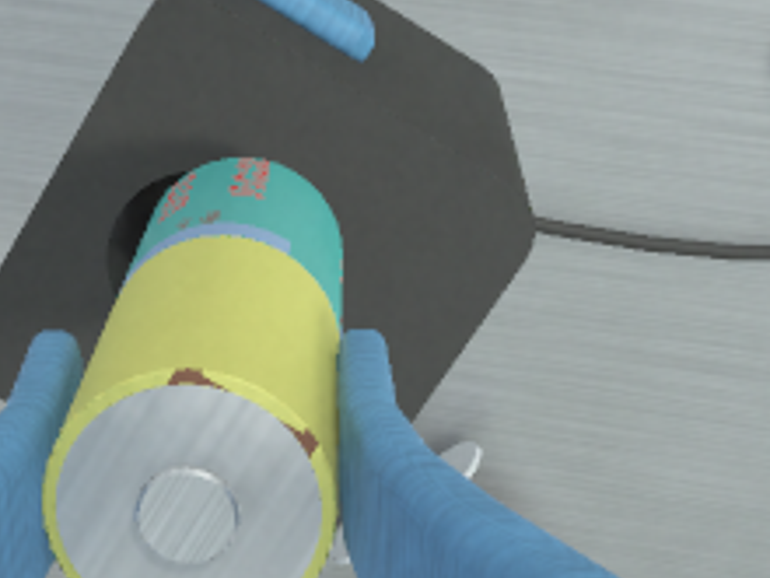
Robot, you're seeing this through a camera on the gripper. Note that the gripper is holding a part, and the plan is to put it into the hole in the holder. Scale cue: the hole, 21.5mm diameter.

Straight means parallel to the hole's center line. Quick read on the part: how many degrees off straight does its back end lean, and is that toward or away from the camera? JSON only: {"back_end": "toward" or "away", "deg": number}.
{"back_end": "toward", "deg": 2.4}
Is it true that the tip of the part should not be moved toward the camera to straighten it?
No
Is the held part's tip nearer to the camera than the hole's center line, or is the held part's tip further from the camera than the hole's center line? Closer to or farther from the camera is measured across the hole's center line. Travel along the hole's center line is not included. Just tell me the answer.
nearer
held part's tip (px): (243, 254)
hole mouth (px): (200, 263)
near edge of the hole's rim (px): (224, 174)
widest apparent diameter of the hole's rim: 190 px
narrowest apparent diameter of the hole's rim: 179 px
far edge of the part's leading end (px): (218, 344)
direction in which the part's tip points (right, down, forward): [0.06, -0.36, 0.93]
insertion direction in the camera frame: [0.07, -0.39, 0.92]
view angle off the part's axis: 15.3°
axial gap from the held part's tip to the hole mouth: 11.6 mm
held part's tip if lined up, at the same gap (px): (190, 296)
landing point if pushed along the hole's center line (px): (251, 223)
